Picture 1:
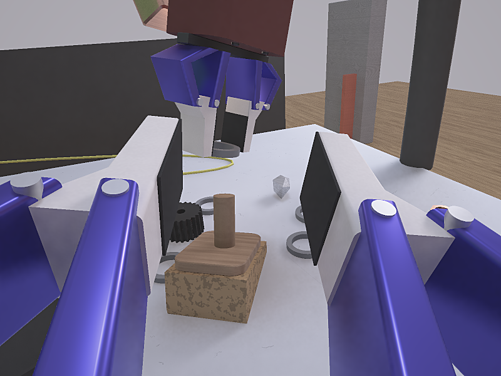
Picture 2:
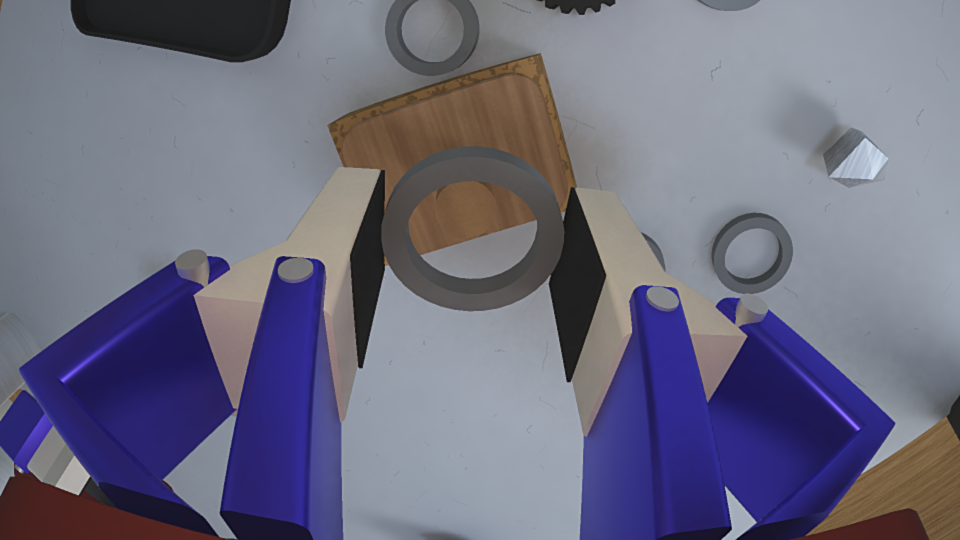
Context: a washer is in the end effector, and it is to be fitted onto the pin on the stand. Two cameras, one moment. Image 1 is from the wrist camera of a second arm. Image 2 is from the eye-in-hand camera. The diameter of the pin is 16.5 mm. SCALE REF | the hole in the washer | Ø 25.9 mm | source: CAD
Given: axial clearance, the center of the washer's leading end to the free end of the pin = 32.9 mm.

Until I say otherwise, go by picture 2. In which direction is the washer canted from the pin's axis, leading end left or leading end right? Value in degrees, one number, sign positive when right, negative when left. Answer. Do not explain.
2

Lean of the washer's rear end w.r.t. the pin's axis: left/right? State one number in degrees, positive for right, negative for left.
-2

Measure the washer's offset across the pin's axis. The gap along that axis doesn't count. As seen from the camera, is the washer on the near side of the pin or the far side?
near

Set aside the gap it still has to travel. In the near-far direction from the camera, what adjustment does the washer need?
Move it farther from the camera.

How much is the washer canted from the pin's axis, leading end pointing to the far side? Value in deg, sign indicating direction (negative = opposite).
-11

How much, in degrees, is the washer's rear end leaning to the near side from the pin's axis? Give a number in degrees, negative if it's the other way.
-11
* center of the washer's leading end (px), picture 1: (216, 152)
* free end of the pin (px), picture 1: (224, 195)
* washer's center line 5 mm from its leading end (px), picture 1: (217, 145)
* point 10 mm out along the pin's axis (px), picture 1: (223, 182)
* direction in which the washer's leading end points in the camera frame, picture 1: [-0.15, 0.94, 0.30]
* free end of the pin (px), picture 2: (465, 209)
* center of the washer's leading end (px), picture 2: (472, 227)
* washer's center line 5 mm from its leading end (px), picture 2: (472, 241)
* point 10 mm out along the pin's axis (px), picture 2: (466, 222)
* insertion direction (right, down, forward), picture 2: [-0.04, -0.43, 0.90]
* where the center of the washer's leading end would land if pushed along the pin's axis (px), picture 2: (469, 184)
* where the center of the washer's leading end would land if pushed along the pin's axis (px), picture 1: (217, 194)

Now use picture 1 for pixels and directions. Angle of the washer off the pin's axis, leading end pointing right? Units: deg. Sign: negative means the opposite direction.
-8

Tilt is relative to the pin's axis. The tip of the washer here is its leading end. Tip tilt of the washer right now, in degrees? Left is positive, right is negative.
+8°

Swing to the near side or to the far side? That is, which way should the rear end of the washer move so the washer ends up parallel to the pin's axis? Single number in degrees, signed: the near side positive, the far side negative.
-8
